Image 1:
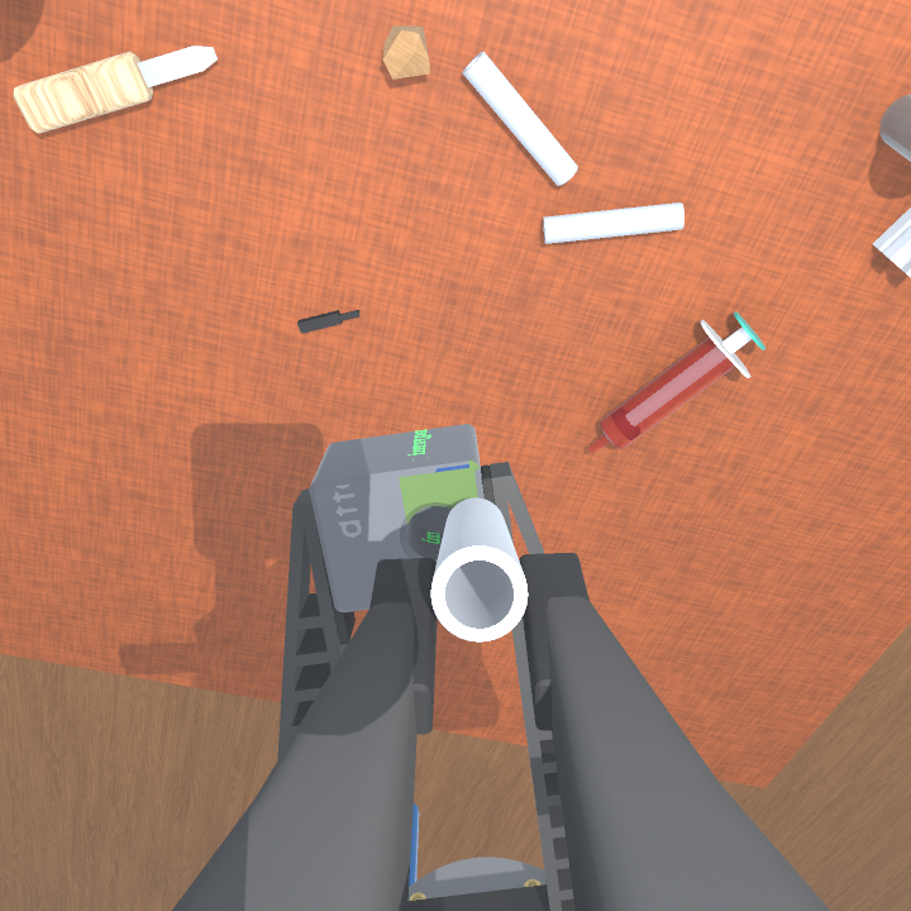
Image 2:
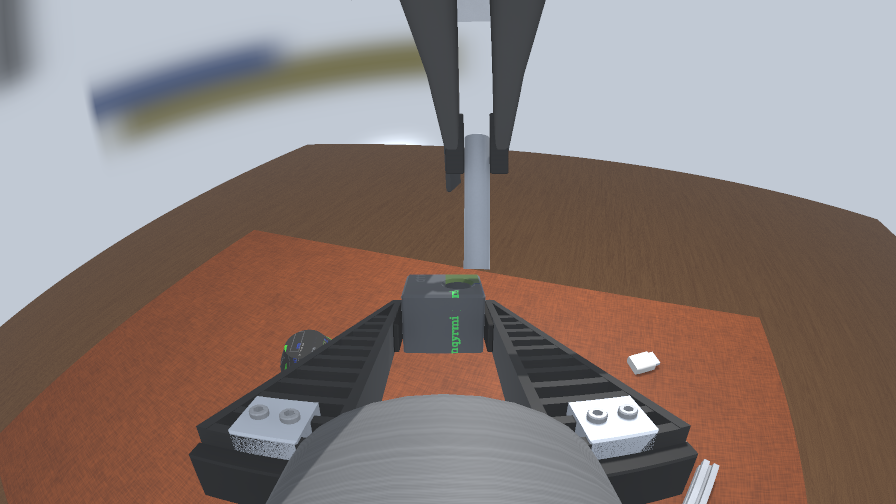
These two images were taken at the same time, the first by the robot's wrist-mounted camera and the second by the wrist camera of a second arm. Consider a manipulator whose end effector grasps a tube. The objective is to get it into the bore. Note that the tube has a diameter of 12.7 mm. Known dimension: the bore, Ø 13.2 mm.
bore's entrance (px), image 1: (435, 536)
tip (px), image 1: (475, 527)
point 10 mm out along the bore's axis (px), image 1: (435, 556)
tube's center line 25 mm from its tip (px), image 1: (476, 545)
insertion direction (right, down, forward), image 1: [-0.01, -0.33, 0.95]
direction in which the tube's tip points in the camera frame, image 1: [0.01, -0.04, 1.00]
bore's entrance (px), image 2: (458, 283)
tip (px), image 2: (476, 269)
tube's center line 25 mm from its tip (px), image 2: (477, 217)
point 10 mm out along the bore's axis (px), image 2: (458, 263)
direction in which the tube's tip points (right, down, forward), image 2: [-0.01, 1.00, -0.04]
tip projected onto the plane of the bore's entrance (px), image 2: (476, 281)
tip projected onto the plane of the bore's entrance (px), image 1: (474, 516)
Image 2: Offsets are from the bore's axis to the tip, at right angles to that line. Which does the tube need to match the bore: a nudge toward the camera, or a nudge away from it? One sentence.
It needs a nudge toward the camera.
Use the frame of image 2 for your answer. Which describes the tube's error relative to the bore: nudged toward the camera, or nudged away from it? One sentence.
It's nudged away from the camera.
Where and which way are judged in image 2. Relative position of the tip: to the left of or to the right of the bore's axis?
right
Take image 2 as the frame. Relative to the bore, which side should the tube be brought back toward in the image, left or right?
Left
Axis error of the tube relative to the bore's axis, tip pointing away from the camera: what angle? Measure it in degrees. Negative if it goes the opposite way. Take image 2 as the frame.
-17
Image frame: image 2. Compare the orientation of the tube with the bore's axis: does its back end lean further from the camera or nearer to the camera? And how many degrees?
17° further
